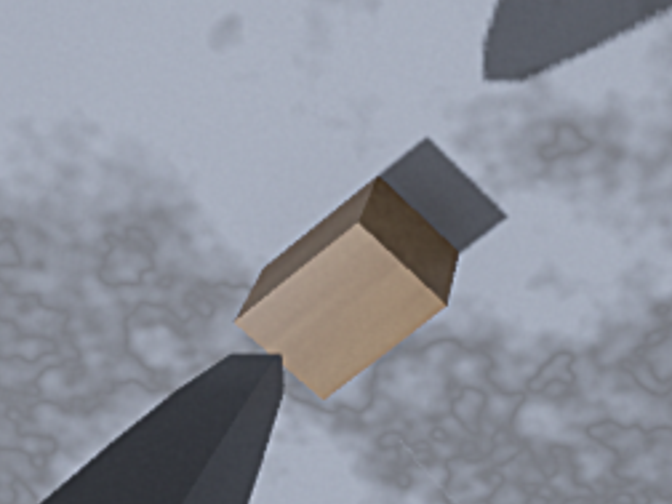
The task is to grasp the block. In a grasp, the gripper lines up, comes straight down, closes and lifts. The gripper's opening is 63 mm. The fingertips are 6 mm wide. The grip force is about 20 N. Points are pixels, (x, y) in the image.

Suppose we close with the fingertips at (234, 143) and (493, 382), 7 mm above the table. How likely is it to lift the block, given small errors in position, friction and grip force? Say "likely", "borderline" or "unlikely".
likely
